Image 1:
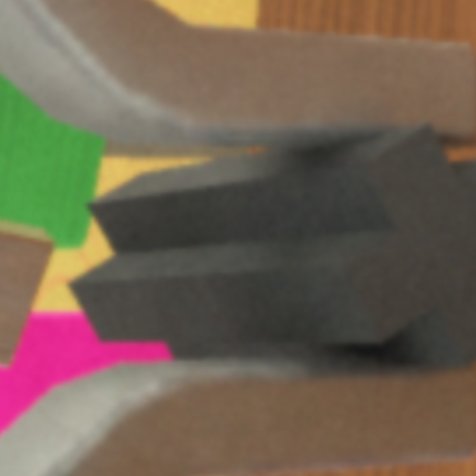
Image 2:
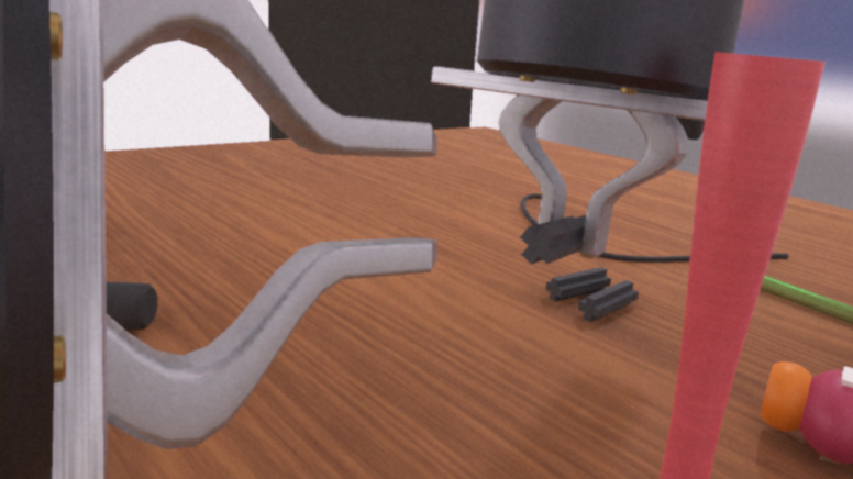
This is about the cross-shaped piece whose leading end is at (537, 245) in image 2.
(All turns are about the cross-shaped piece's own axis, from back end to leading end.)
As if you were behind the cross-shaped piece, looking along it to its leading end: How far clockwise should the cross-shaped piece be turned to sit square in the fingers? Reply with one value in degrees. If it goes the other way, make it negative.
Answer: 29
